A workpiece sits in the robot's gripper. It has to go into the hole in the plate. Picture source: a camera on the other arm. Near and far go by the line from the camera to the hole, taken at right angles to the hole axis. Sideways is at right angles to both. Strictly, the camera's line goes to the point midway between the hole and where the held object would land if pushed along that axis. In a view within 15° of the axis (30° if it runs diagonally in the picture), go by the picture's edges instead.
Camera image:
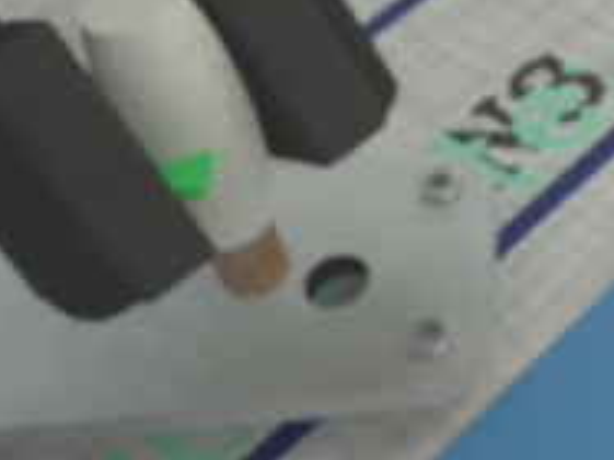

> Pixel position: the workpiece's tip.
[256, 272]

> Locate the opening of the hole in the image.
[336, 280]

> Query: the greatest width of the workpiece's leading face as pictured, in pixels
72 px

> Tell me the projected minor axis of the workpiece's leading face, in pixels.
49 px

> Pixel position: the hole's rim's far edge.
[325, 258]

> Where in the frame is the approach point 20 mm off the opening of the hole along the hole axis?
[280, 153]

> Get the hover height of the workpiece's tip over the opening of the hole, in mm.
9 mm

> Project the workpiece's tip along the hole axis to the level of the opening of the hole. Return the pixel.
[284, 326]

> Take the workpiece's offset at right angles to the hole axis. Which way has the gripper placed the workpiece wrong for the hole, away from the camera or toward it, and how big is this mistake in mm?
Toward the camera, 3 mm.

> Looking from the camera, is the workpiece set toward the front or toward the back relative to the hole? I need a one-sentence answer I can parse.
It is set toward the front.

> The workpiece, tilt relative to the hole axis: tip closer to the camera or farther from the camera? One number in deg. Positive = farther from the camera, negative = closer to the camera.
-2

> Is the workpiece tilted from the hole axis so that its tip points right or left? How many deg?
Left, 1°
